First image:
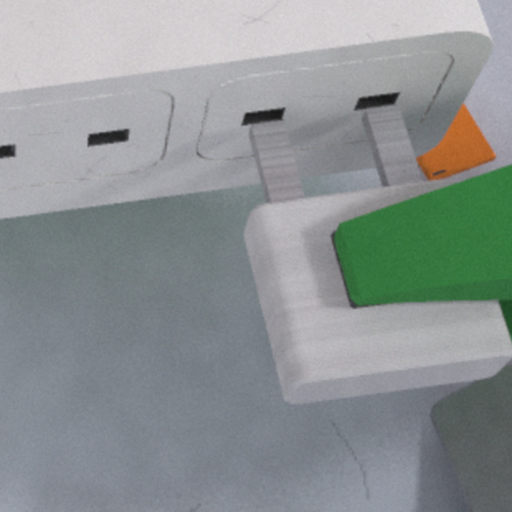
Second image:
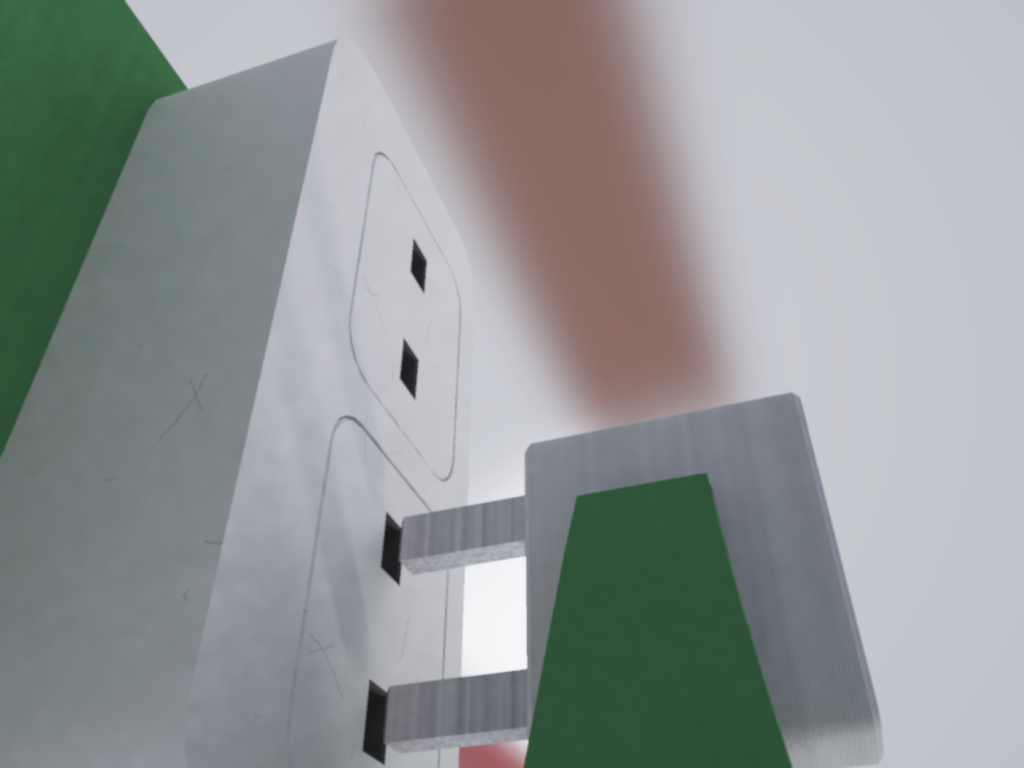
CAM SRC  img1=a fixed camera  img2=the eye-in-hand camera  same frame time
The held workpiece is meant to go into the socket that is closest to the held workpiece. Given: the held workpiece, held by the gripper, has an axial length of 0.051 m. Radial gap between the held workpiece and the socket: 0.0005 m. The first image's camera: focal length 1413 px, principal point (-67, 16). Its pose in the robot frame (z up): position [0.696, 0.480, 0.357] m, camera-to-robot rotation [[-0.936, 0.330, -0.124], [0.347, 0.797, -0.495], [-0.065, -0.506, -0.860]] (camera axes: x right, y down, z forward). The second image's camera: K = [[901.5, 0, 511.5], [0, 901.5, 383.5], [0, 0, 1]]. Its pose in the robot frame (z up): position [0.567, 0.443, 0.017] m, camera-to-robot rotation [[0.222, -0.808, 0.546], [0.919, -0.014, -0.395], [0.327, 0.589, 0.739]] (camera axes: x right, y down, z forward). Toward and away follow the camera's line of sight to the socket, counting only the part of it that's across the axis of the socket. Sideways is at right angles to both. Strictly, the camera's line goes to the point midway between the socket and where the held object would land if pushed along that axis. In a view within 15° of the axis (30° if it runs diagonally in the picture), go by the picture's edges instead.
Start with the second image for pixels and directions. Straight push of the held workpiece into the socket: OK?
Yes. It's lined up and straight, so push it straight in.
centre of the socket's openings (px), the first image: (320, 109)
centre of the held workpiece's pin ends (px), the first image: (322, 116)
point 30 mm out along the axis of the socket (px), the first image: (362, 255)
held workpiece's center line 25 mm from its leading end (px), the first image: (357, 238)
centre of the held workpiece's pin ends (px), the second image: (398, 627)
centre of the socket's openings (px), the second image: (385, 629)
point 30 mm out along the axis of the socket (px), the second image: (627, 594)
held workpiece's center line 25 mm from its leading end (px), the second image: (598, 598)
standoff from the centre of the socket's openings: 2 mm
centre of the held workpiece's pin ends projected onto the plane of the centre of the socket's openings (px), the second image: (385, 629)
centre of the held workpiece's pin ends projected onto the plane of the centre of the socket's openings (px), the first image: (319, 109)
